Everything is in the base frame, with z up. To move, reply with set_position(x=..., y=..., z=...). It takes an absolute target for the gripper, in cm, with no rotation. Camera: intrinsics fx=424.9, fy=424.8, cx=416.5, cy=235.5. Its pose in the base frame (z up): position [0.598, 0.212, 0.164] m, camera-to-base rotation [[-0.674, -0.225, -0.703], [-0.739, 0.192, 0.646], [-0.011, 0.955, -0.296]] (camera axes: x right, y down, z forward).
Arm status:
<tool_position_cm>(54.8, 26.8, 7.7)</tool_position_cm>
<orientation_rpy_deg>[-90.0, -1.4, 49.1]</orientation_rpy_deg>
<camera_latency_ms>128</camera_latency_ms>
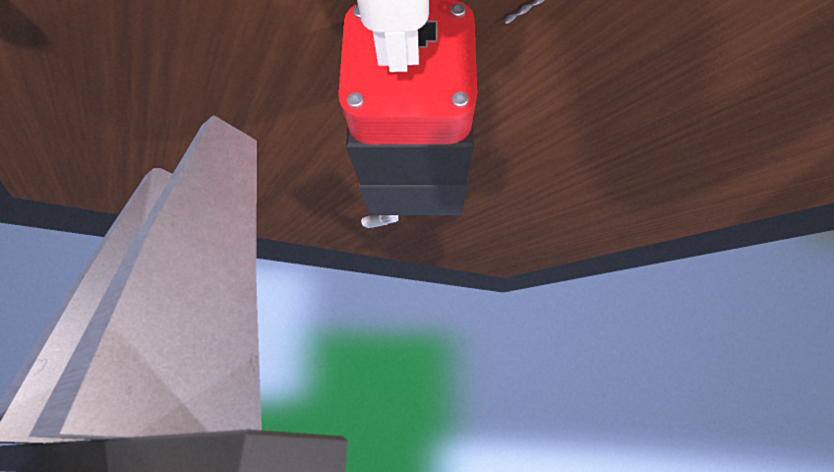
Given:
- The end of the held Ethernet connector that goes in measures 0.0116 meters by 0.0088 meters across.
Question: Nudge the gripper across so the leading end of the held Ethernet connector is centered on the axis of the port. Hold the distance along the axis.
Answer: set_position(x=54.5, y=26.4, z=5.8)
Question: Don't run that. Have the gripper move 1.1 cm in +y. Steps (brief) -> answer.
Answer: Now at (54.8, 26.8, 7.7)
Move by (0.0, 1.1, 0.0)
x: 54.8 + 0.0 = 54.8
y: 26.8 + 1.1 = 27.9
z: 7.7 + 0.0 = 7.7
Answer: set_position(x=54.8, y=27.9, z=7.7)
